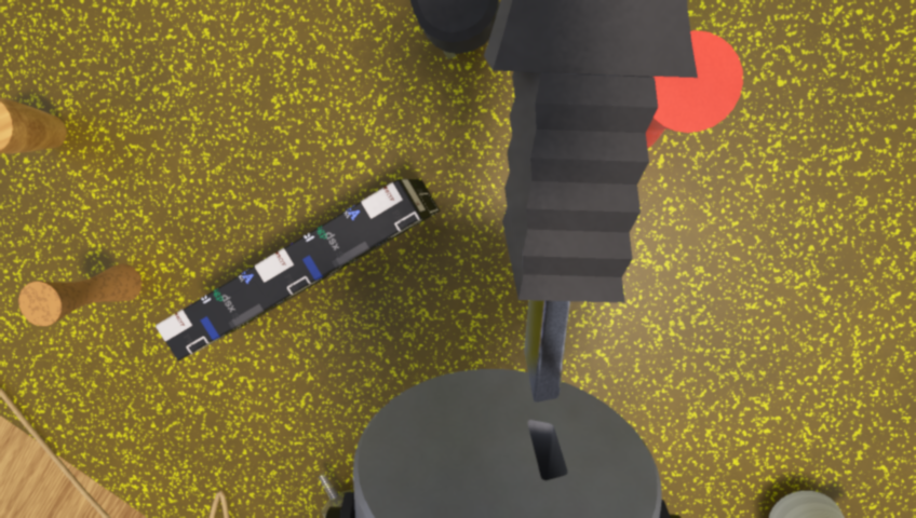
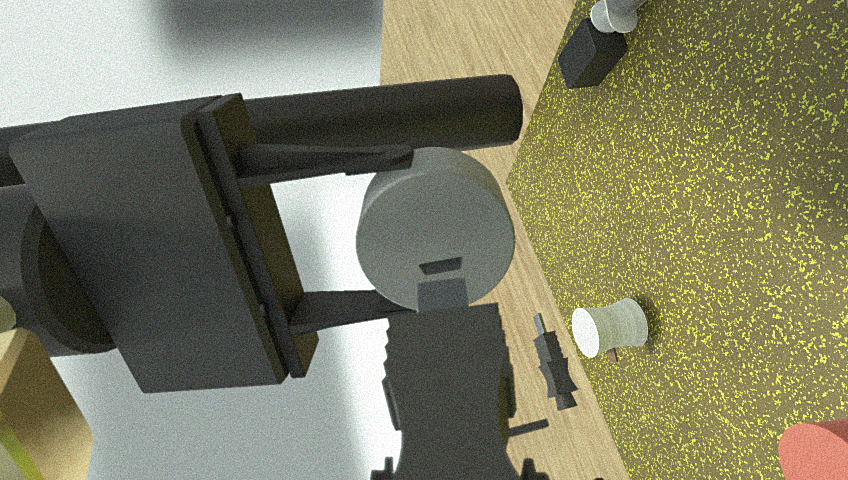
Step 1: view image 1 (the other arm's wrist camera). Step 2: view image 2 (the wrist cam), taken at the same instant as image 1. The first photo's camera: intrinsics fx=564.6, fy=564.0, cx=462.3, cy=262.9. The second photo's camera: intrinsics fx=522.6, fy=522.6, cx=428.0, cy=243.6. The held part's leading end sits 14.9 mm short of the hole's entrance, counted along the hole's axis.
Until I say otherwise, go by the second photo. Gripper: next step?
Roll the held part 3° anticlockwise, as seen from its tail end. Shift the held part 0.6 mm to the right and 2.5 mm further from the camera. Then push it straight in.
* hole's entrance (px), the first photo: [547, 448]
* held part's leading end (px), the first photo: [540, 376]
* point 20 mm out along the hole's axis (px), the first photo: [559, 347]
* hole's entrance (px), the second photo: [442, 266]
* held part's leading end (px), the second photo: [441, 285]
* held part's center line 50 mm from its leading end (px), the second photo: [451, 417]
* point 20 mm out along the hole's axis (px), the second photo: [445, 302]
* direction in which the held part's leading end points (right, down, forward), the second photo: [-0.02, -0.48, 0.88]
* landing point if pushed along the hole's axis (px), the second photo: [439, 259]
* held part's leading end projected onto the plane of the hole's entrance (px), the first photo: [532, 449]
